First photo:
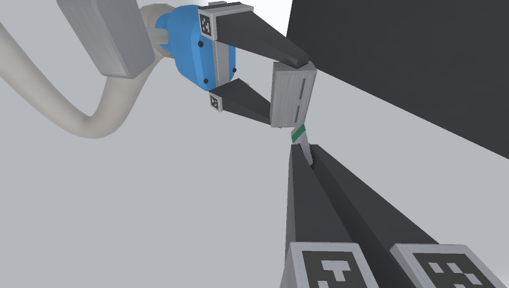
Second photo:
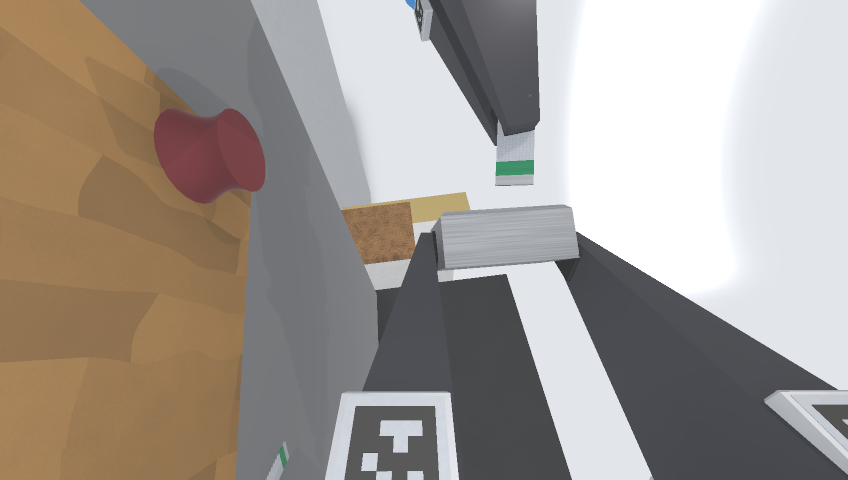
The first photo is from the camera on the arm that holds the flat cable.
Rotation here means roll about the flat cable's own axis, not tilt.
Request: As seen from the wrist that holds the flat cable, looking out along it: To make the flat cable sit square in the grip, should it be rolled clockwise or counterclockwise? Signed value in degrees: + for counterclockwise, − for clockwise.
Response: 22
